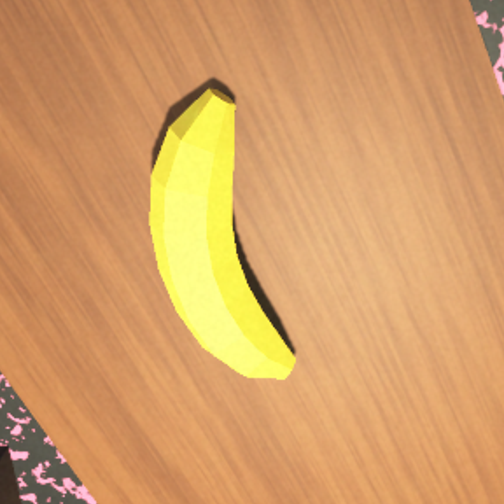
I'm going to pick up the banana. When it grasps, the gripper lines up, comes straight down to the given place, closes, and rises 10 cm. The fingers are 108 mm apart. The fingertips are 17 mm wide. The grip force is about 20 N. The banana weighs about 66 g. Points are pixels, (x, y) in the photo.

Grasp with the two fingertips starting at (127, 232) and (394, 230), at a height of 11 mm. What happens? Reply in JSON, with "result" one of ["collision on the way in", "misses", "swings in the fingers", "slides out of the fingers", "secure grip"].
{"result": "secure grip"}
